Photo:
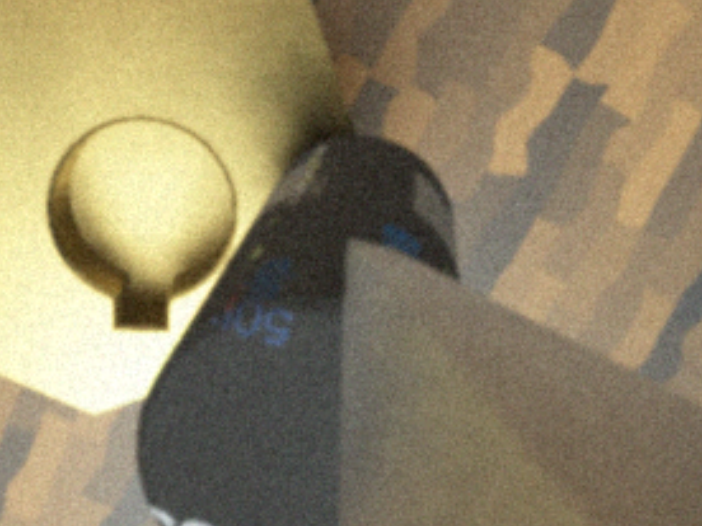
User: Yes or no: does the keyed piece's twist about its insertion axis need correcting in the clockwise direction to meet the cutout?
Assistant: No
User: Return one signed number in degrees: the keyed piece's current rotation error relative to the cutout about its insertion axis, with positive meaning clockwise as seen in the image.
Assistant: 12
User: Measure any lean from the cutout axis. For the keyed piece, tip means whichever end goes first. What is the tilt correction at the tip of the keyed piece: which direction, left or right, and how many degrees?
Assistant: Left, 8°
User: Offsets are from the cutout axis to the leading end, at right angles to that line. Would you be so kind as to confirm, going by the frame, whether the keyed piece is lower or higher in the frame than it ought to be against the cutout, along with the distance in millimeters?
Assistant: Lower, 1.0 mm
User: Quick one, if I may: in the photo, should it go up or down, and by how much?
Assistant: Up, 1.0 mm
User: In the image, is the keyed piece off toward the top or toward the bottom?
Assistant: Bottom
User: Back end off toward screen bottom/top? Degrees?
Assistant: Toward screen bottom, 3°
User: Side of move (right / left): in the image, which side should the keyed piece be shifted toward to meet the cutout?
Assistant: Left
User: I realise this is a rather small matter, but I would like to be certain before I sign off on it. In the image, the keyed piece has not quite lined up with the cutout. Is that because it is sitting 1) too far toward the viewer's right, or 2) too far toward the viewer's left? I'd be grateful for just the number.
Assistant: 1
